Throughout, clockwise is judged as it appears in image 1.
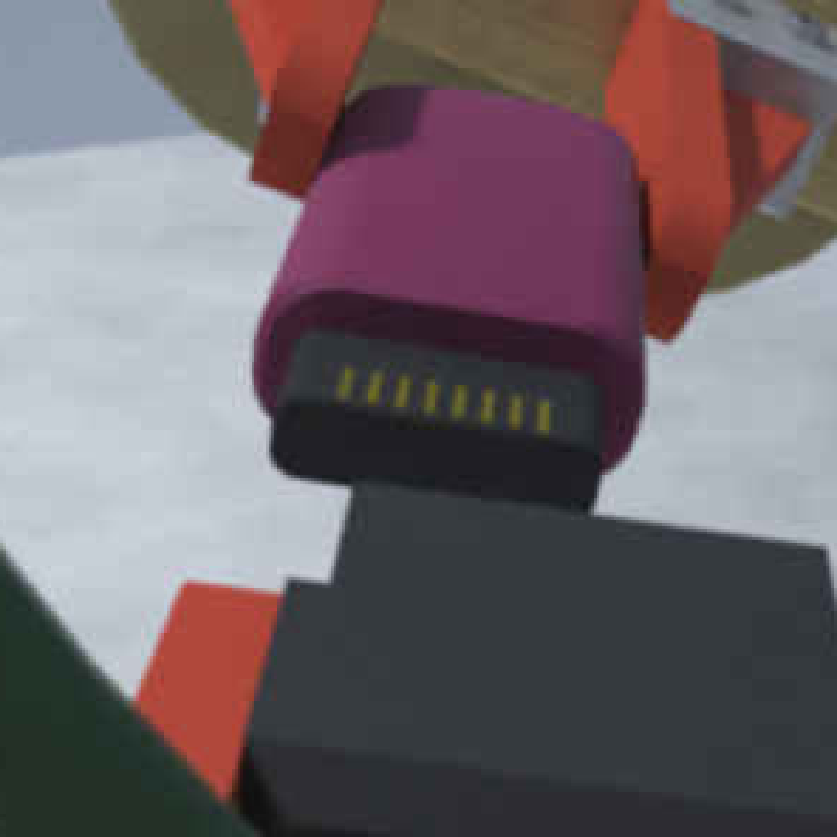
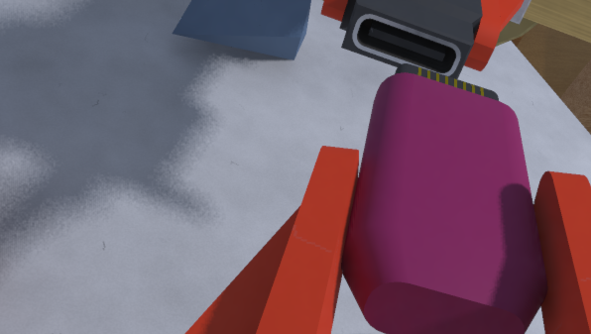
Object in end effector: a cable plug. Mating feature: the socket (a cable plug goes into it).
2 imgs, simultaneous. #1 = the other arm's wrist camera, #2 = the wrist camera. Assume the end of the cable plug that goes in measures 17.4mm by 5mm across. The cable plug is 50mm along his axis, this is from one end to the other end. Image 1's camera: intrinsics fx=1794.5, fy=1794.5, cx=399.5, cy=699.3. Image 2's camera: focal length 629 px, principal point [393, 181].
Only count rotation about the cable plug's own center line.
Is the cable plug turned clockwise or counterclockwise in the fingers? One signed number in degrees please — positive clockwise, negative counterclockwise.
-12
